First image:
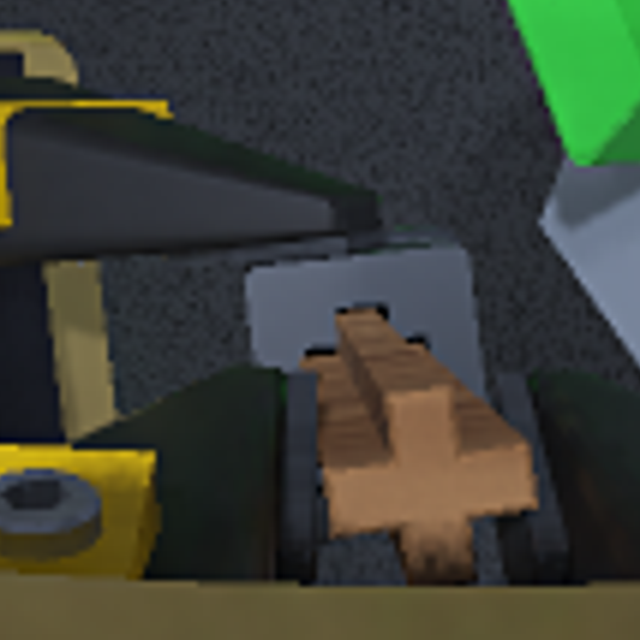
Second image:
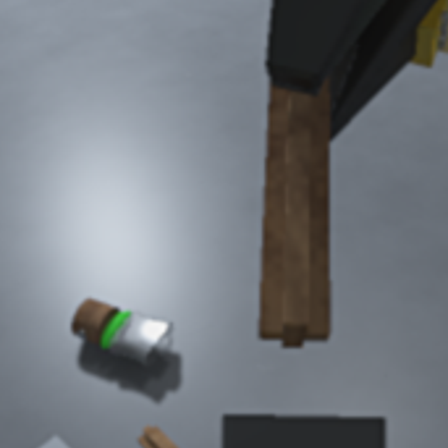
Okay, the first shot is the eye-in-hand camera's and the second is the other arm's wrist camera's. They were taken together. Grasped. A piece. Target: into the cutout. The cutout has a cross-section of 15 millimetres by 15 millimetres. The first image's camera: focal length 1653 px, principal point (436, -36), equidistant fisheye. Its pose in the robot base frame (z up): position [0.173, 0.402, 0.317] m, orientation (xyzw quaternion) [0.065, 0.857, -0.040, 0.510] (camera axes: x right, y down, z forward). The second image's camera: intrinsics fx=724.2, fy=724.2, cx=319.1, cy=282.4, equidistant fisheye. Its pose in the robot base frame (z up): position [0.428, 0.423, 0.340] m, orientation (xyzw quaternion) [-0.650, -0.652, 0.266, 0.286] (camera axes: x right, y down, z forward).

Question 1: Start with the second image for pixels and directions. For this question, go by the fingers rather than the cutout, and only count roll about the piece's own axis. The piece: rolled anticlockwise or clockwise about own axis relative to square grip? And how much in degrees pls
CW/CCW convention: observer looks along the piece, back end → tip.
anticlockwise, 8°
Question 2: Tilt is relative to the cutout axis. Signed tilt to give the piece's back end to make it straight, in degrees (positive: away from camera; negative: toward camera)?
-2°
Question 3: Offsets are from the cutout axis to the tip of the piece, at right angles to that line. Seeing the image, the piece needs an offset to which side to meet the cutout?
The right
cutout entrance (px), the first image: (368, 366)
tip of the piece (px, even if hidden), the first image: (361, 370)
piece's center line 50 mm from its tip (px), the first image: (398, 433)
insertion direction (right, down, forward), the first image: [-0.07, 0.14, 0.99]
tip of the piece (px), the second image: (294, 337)
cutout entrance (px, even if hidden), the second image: (300, 429)
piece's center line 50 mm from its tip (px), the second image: (297, 118)
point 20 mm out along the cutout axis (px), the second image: (302, 324)
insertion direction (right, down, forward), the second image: [0.00, 0.93, -0.37]
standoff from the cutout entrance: 0.017 m
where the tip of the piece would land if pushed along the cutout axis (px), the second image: (292, 428)
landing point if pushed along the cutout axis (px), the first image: (358, 355)
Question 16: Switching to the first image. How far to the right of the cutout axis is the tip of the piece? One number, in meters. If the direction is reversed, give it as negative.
-0.001
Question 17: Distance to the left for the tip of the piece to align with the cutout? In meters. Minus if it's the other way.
-0.001
